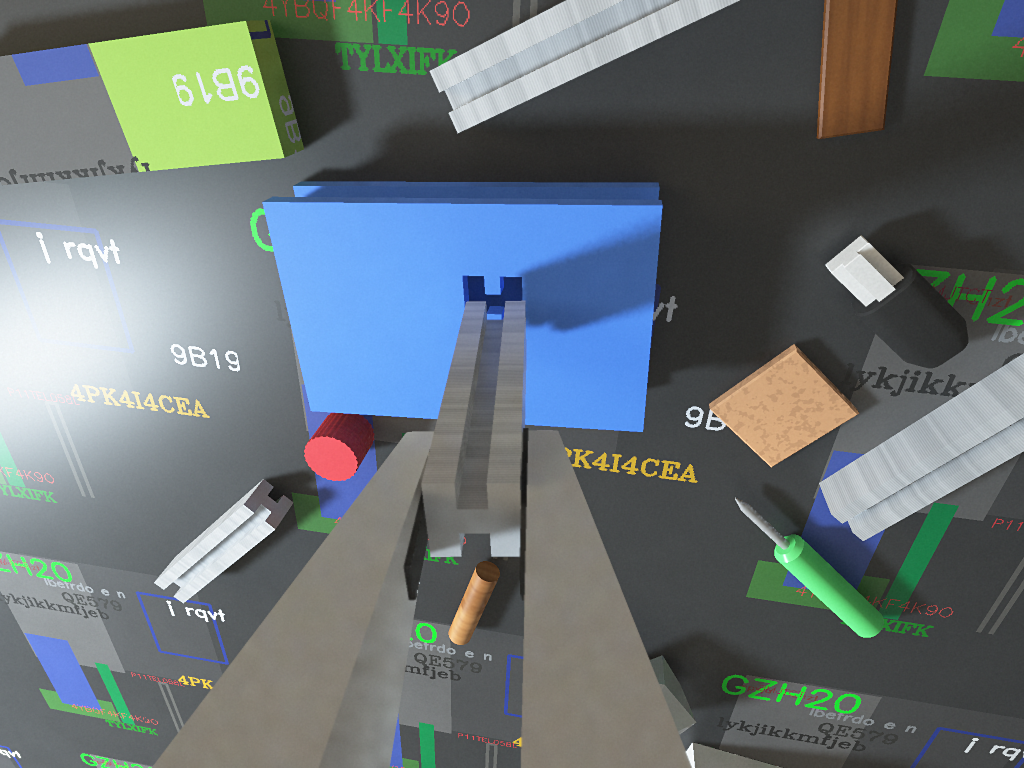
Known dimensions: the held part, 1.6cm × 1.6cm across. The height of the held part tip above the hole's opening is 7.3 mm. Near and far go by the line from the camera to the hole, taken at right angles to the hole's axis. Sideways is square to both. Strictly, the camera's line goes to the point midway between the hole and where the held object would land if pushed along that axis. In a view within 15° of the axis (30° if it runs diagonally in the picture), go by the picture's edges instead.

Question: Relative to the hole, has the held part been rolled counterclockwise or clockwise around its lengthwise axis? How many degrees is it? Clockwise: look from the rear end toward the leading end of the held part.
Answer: 0.0°
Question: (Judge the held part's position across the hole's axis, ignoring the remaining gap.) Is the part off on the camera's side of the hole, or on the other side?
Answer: the other side
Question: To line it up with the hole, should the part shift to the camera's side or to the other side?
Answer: the camera's side
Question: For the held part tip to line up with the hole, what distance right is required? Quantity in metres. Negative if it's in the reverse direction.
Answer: -0.004
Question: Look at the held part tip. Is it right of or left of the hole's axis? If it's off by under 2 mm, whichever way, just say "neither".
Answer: right
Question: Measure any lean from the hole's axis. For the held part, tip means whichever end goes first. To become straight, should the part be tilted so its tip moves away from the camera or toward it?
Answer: It should be tilted so its tip moves toward the camera.
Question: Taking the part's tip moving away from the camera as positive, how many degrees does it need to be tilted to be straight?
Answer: -4.2°
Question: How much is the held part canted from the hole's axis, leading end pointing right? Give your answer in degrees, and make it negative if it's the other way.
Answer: -6.3
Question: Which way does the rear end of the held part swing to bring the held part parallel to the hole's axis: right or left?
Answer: left
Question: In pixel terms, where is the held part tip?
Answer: (497, 328)
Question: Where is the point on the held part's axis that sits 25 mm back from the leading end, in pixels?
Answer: (491, 371)
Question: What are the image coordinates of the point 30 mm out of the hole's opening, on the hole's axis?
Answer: (470, 354)
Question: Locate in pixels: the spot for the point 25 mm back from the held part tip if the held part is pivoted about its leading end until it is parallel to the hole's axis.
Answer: (478, 373)
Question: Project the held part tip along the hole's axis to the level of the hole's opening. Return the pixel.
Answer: (501, 317)
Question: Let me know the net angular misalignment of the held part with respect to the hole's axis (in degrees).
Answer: 7.6
